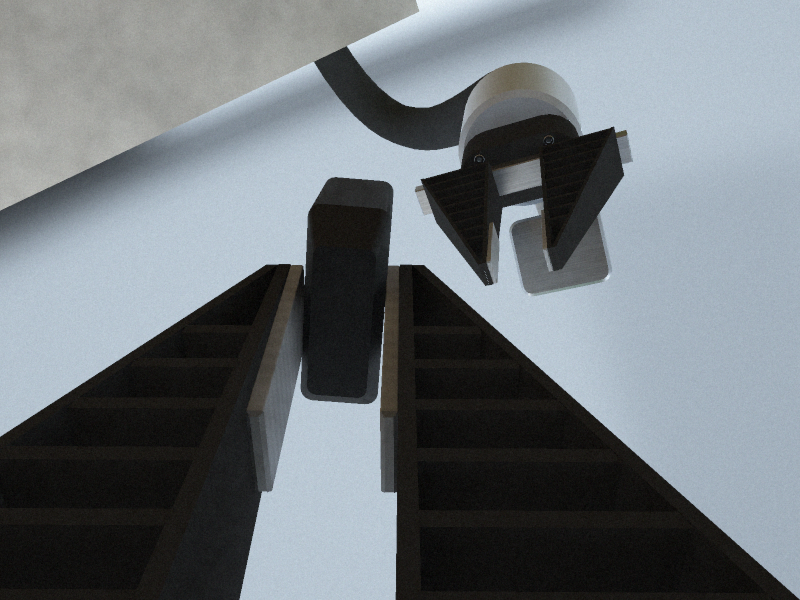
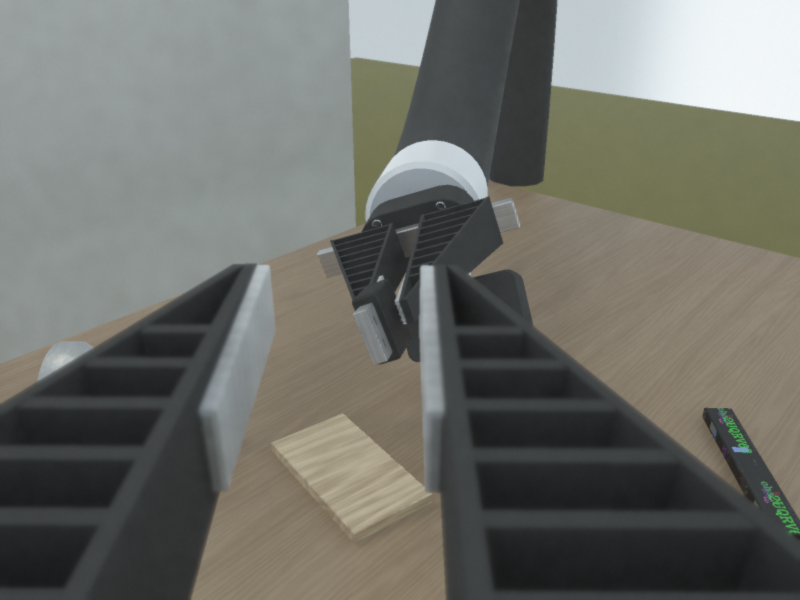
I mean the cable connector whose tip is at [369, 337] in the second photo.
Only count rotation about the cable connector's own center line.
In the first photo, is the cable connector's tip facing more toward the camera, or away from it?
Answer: away
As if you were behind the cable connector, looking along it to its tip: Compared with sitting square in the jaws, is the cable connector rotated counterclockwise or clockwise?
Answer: clockwise
